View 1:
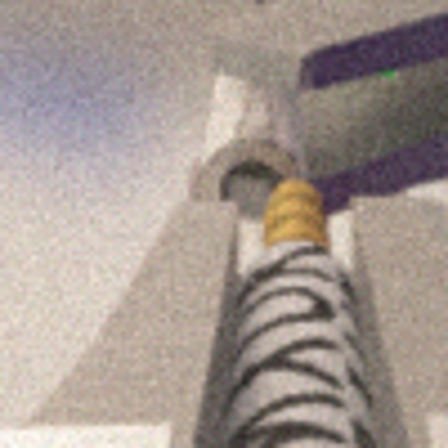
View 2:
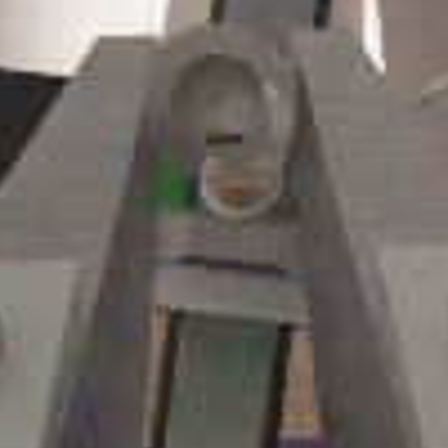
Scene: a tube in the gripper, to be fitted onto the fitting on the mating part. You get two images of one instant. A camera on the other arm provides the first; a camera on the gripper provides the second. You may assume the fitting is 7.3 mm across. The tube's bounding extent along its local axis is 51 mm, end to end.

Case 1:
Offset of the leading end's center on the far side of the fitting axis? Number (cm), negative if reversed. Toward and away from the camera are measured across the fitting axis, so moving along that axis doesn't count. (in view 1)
-0.04

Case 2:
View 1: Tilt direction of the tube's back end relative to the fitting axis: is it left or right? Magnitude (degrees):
0.0°

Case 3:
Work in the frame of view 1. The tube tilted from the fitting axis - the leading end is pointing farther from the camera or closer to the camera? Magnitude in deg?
farther, 1.3°

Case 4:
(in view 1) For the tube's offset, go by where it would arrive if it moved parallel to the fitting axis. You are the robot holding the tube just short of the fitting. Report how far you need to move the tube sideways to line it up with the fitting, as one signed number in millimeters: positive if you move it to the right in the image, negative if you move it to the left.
+5.1 mm

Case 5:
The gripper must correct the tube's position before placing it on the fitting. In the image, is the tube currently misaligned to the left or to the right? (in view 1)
To the left
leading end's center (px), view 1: (251, 191)
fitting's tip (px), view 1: (295, 204)
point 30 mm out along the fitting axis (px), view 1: (293, 136)
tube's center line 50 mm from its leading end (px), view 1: (259, 85)
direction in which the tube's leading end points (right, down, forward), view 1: [0.05, 0.19, -0.98]
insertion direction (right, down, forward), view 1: [0.05, 0.16, -0.99]
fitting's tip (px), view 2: (238, 176)
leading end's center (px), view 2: (238, 131)
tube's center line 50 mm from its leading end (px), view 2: (218, 102)
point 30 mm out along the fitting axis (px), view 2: (235, 172)
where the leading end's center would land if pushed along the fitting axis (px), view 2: (238, 132)
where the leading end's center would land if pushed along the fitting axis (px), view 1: (250, 200)

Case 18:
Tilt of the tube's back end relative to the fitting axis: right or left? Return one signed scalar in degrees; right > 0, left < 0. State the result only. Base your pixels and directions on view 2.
-1.3

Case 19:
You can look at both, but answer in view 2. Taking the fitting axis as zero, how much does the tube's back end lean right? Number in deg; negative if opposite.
-1.3
